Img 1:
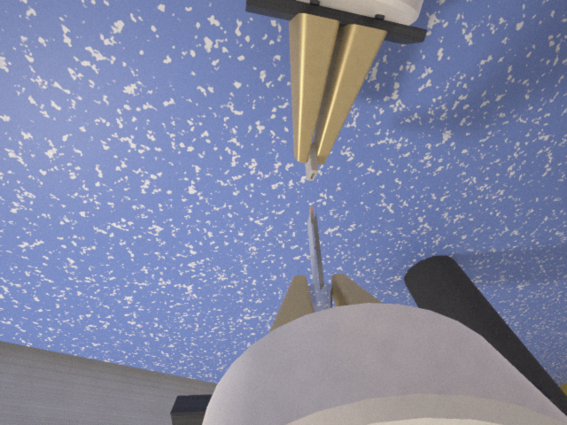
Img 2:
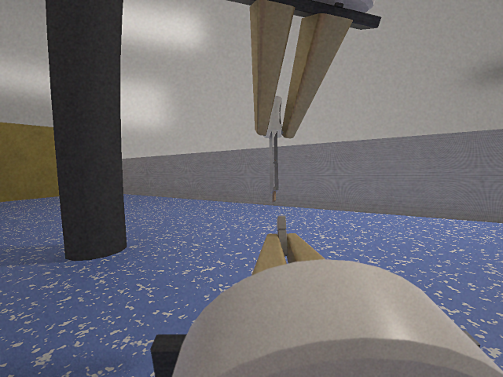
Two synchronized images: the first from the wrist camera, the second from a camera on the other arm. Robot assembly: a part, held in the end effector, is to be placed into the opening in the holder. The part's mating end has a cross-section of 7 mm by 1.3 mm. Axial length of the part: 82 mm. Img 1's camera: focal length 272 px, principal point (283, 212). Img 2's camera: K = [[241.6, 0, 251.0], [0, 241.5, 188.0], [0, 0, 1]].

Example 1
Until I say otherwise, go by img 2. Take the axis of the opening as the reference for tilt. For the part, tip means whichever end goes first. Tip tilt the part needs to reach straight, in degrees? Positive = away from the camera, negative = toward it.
-3°
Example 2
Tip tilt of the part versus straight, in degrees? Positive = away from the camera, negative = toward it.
+3°
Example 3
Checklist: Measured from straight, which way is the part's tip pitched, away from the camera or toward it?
The tip is pitched 3° away from the camera.
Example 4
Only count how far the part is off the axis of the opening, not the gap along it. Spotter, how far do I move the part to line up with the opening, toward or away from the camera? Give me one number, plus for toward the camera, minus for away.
+15.6 mm
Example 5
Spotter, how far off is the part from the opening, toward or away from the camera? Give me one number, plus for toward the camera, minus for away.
-15.6 mm
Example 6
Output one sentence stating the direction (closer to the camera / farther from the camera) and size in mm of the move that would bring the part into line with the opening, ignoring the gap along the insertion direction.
Move it 15.6 mm closer to the camera.
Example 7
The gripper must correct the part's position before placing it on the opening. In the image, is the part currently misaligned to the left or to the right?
To the left
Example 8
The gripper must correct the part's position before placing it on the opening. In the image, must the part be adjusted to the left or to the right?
To the right
